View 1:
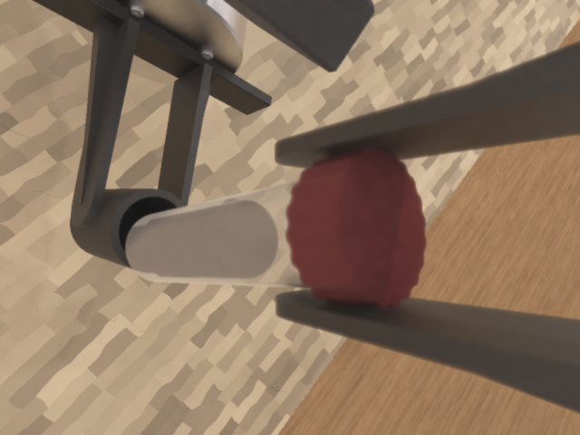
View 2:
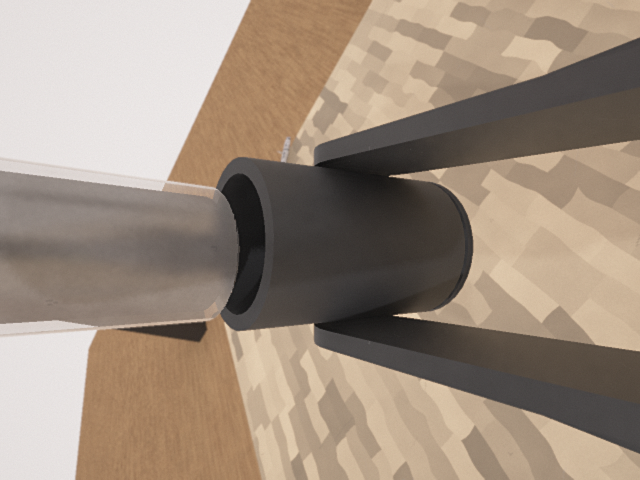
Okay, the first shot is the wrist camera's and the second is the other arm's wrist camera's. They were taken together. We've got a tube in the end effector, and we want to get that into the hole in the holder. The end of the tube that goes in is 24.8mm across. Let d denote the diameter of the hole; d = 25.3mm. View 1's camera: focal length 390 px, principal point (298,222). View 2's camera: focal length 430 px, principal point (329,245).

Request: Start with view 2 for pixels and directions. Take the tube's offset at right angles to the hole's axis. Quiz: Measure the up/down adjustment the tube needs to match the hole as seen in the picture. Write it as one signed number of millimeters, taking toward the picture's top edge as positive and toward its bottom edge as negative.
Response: +2 mm
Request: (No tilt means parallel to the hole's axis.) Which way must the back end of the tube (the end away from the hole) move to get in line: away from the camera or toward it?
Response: Away from the camera
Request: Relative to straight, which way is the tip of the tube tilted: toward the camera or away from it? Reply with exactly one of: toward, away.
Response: away
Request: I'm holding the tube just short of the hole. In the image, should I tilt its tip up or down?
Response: Up
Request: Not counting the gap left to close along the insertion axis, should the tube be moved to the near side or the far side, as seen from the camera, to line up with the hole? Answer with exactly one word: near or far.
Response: near
